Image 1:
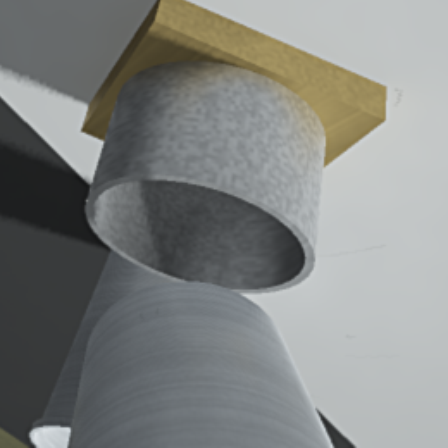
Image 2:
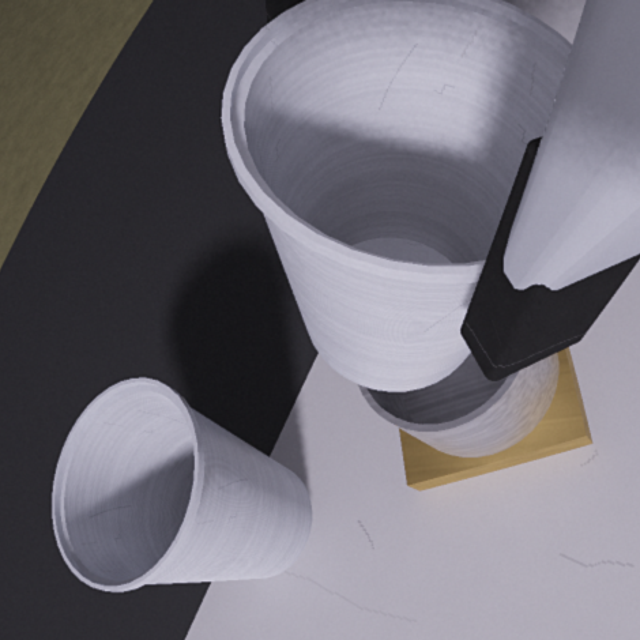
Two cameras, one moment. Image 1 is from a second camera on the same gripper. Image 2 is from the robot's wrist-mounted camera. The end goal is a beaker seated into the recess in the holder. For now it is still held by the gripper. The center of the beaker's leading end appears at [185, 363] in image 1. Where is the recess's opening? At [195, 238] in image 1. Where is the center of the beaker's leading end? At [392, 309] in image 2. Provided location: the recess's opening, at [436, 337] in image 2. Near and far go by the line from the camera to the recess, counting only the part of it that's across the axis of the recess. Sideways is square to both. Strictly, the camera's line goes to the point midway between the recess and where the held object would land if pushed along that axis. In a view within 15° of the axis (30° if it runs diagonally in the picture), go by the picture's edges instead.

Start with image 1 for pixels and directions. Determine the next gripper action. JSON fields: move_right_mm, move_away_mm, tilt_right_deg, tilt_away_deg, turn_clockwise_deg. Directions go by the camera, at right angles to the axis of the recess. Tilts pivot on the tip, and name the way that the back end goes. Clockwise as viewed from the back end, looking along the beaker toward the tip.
{"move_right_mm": -2.3, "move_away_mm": -1.1, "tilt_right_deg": -13, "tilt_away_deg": 29, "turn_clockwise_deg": 0}
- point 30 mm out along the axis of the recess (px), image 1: [162, 409]
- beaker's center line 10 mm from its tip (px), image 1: [191, 413]
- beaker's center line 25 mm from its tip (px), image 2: [404, 238]
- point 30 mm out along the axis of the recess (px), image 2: [371, 279]
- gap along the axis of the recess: 21.7 mm
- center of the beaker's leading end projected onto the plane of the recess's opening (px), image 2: [437, 348]
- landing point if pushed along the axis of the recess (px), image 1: [207, 244]

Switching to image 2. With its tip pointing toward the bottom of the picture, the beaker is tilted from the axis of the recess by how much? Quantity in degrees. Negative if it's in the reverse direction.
24

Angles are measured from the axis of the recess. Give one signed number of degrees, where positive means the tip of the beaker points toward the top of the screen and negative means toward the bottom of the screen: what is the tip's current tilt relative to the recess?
-24
